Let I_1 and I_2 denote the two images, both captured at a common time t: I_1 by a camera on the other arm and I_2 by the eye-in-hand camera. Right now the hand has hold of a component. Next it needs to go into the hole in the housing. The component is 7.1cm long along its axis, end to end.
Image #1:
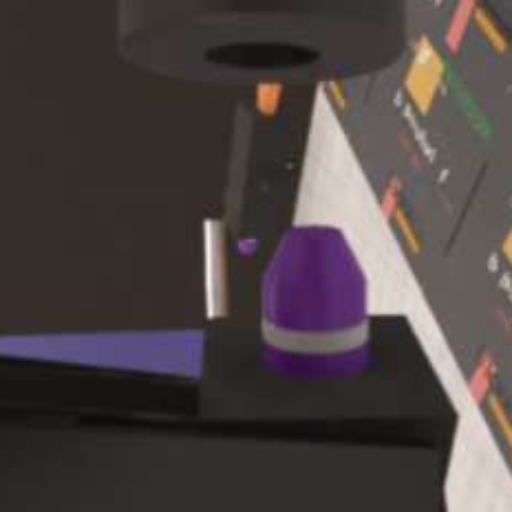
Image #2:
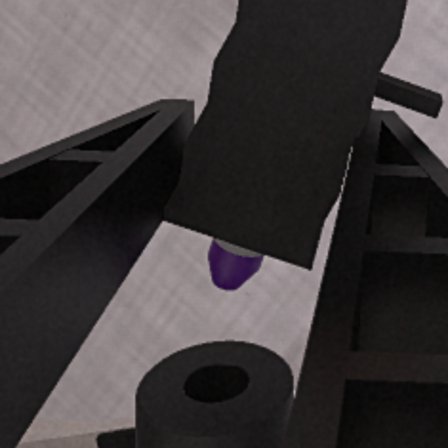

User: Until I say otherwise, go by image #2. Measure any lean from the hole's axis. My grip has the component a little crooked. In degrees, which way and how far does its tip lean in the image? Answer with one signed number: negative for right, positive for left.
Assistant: 17°

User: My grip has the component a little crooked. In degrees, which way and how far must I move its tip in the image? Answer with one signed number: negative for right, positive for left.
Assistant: -17°

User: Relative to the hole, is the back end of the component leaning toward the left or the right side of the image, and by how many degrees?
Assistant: Toward the right side, 17 degrees

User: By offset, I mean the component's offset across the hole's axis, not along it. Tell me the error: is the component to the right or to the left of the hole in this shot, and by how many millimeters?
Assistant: To the right, 0.9 millimeters

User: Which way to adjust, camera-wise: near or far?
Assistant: Near.

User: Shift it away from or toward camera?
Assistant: Toward

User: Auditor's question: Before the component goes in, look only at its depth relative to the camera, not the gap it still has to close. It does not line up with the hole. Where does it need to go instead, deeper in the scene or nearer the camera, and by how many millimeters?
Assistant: Nearer the camera, 3.5 mm
